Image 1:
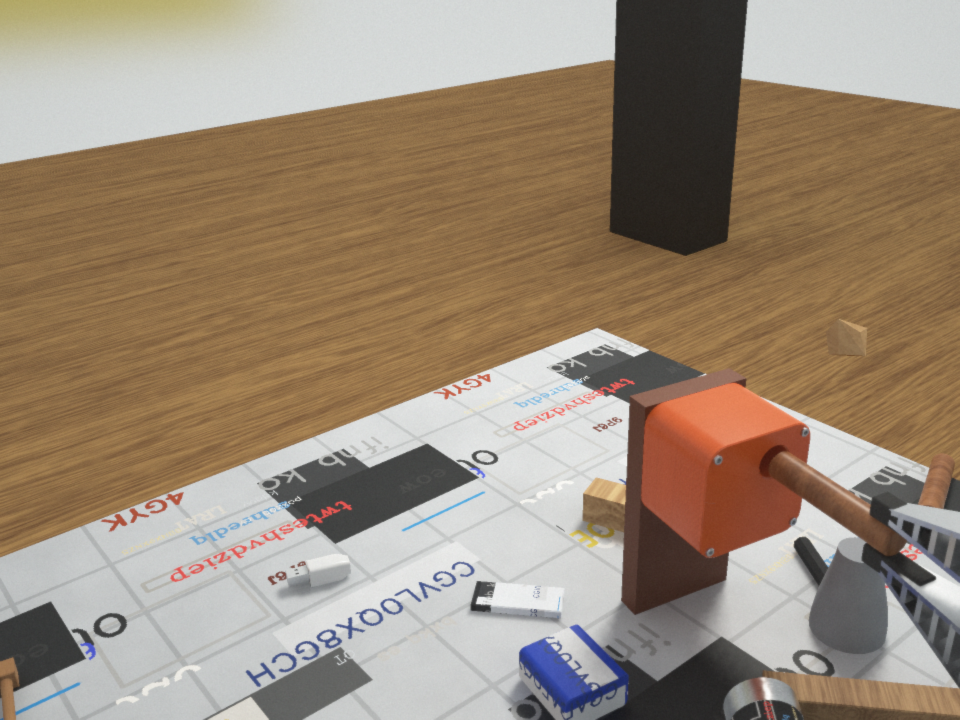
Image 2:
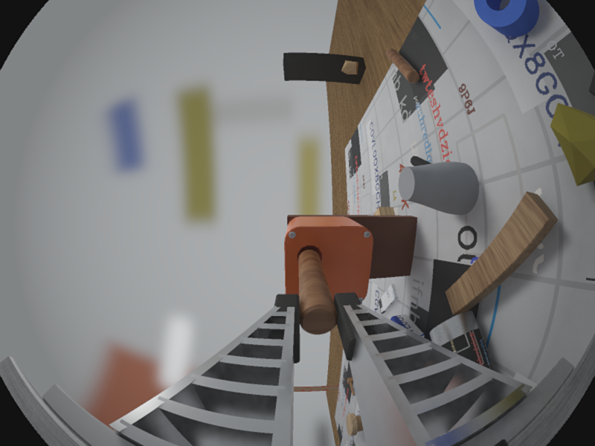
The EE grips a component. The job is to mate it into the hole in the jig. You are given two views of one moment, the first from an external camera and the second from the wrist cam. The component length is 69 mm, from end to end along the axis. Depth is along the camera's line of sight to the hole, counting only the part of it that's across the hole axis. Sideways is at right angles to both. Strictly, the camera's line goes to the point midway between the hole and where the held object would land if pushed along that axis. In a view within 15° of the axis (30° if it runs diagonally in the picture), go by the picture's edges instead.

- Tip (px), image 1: [778, 463]
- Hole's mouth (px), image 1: [774, 462]
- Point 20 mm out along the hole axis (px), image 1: [805, 482]
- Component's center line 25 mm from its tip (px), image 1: [818, 490]
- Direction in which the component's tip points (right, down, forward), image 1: [-0.44, -0.38, 0.81]
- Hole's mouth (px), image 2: [310, 257]
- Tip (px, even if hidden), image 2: [309, 259]
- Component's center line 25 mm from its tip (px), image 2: [311, 274]
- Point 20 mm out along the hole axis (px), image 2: [312, 268]
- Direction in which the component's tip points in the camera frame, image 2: [0.00, -0.16, 0.99]
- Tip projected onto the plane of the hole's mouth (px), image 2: [308, 257]
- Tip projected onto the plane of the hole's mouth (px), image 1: [774, 460]
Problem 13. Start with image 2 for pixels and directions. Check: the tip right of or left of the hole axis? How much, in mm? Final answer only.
Left, 0.8 mm
